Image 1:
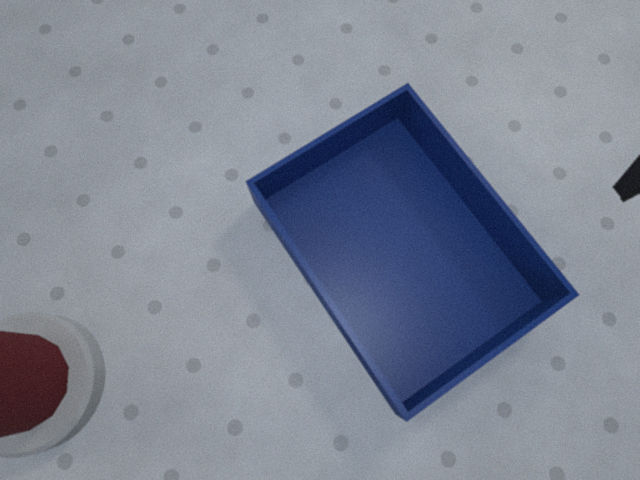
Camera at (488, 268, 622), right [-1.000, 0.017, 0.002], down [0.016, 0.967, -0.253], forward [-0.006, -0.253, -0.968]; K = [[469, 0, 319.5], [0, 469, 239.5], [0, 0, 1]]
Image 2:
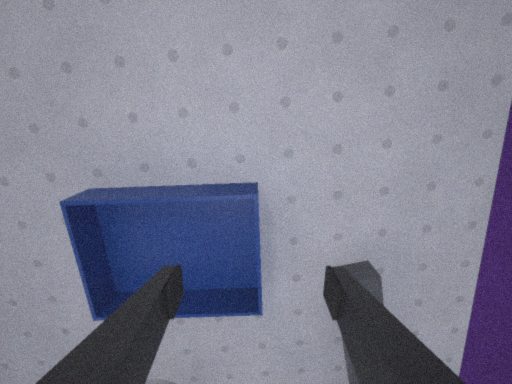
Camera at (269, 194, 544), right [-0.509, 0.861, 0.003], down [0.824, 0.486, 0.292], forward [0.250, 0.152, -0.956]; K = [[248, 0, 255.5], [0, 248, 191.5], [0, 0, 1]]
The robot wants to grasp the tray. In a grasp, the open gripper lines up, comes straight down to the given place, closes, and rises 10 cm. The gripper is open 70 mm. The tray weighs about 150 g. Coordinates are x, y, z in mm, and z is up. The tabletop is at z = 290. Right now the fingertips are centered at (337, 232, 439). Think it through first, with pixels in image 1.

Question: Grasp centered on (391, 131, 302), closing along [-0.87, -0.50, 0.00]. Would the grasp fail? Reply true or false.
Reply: Open fingertips: (407, 190) and (486, 145)
Their height above the table: 12 mm
Way in: clear.
The fingers overlap it by 31 mm from their tips.
Width at the pads: 4 mm
Once gripped, the pads press on it head-on.
Weight: about 150 g
Center of mass: (399, 247), 71 mm horizontally from the middle of where it's gripped
The pads can hold that.
Answer: false
